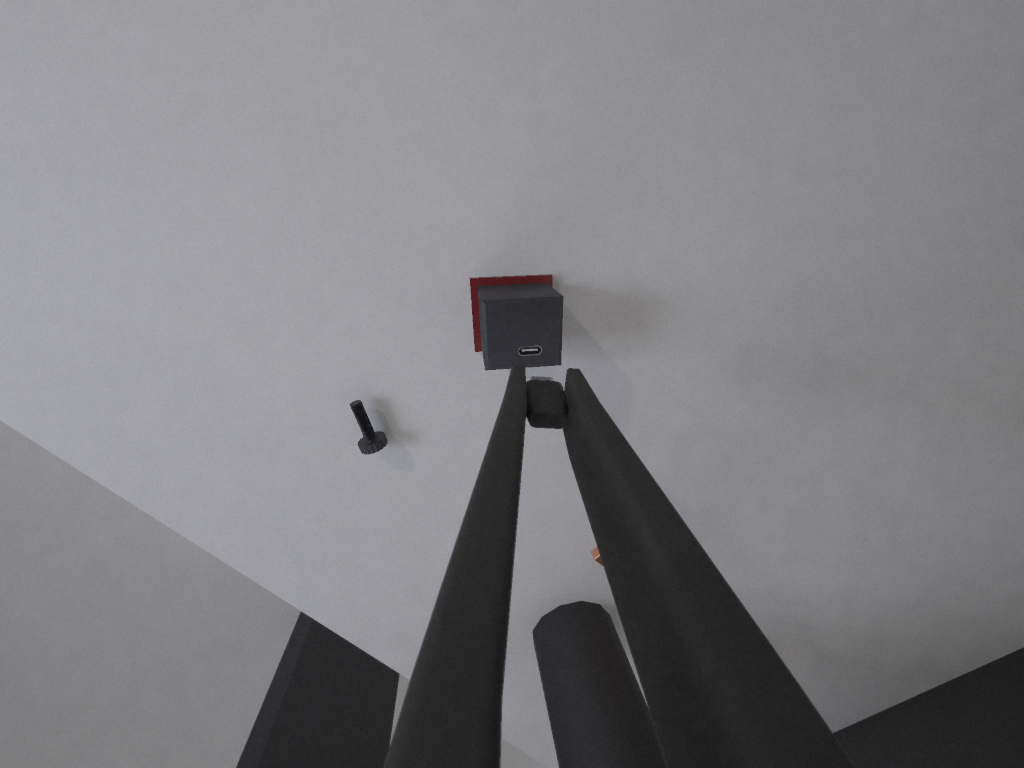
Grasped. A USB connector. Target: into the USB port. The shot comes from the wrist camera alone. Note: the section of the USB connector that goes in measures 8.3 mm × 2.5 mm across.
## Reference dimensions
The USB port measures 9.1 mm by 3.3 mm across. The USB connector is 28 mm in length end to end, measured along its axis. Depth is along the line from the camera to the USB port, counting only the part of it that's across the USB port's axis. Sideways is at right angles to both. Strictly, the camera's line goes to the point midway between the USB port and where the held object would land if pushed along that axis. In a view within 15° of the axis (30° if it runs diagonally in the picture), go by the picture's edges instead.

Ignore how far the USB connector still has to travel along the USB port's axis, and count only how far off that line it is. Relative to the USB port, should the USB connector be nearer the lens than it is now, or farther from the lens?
Nearer
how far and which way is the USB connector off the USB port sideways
1 mm left
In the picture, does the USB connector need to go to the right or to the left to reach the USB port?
It needs to go to the right.
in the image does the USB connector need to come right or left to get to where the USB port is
right
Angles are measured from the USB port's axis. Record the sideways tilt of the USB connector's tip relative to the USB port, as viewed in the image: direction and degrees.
Right, 7.3°
